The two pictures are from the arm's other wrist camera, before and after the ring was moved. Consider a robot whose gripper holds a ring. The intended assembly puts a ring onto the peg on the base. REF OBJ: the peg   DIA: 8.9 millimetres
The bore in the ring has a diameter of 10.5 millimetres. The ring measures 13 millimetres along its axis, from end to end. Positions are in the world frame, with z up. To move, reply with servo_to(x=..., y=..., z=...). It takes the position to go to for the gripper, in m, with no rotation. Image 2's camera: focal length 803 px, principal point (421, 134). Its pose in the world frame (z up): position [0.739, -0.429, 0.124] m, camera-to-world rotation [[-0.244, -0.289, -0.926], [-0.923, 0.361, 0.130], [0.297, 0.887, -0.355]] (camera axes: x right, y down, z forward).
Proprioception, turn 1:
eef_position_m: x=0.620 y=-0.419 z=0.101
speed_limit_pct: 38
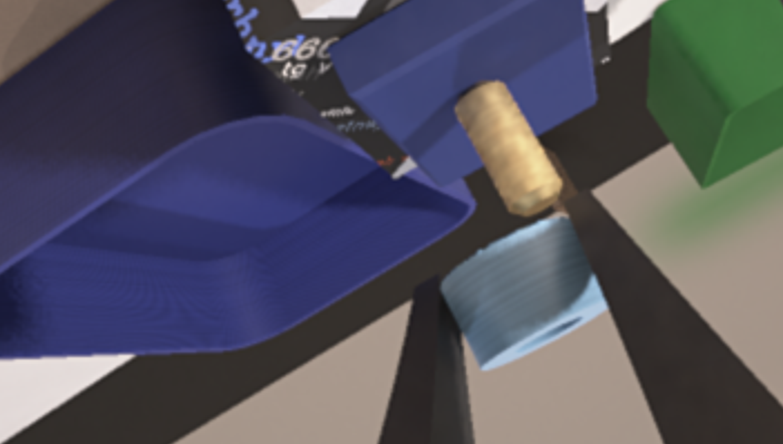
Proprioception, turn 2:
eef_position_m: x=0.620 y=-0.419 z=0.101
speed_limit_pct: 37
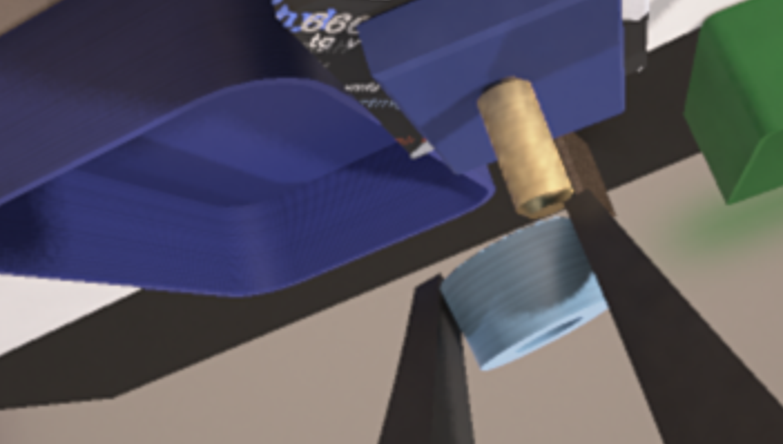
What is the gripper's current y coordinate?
-0.419
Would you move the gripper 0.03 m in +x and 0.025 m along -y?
servo_to(x=0.650, y=-0.444, z=0.101)
